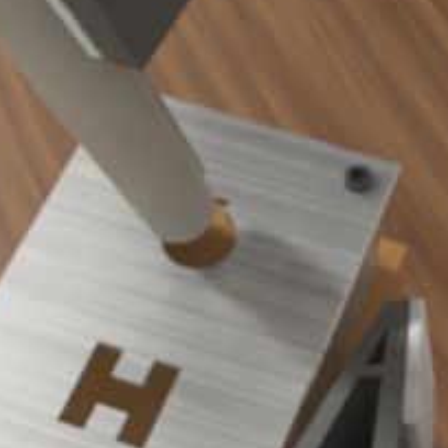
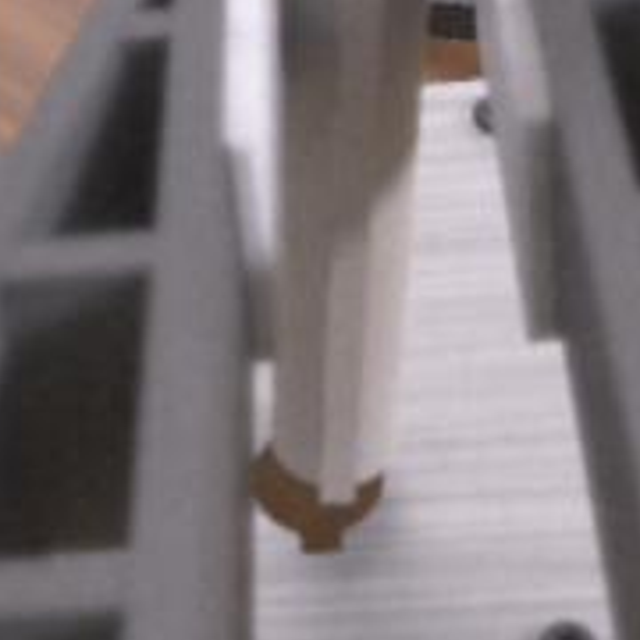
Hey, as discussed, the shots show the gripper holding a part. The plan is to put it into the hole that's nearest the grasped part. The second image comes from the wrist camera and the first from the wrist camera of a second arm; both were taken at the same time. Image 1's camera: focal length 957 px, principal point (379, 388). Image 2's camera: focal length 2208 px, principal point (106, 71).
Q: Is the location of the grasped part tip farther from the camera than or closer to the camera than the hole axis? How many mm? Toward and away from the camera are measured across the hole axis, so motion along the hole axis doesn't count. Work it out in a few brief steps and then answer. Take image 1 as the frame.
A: Image 1: lower end at (182, 211), hole at (199, 236)
Image 2: lower end at (333, 441), hole at (317, 477)
Let g be the gap along the axis, d the offset away from image 1's camera, and s the offset to the right in image 1
s ≈ -1.4 mm
In image 1 it looks 4.1 mm out along the axis: 0.56 g + 0.83 d + 0.01 s = 4.1
In image 2 it looks 2.8 mm out along the axis: 0.52 g - 0.72 d - 0.45 s = 2.8
Solving: g = 5.7 mm, d = 1.1 mm
=> 1.1 mm farther
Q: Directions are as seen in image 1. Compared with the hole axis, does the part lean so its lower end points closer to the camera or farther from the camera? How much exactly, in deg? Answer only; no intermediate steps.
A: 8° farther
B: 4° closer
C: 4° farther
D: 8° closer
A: C
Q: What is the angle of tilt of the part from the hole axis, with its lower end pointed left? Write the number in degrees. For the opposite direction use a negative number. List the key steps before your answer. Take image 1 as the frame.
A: Lower end at (182, 211)
30 mm back along its center line: (97, 94)
If it were straight, that would be at (139, 68)
The difference has a component of 47.8 px left
At about 8.49 px/mm, that's 47.8 / 8.49 = 5.6 mm
Its back end leans asin(5.6 / 30) = 11° that way, so its lower end points right
=> -11
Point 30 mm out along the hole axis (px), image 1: (162, 104)
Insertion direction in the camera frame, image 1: [-0.02, 0.40, 0.91]
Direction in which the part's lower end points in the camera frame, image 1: [0.14, 0.29, 0.95]
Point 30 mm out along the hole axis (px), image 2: (286, 276)
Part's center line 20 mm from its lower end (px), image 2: (340, 275)
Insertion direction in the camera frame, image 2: [0.15, 0.66, 0.74]
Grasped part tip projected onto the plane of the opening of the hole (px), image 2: (338, 476)
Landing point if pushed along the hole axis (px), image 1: (188, 232)
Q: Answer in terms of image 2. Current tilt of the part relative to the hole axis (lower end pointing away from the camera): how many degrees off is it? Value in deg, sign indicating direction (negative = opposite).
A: -9
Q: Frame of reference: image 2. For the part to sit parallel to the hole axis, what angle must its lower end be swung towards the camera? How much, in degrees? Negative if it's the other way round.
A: -9
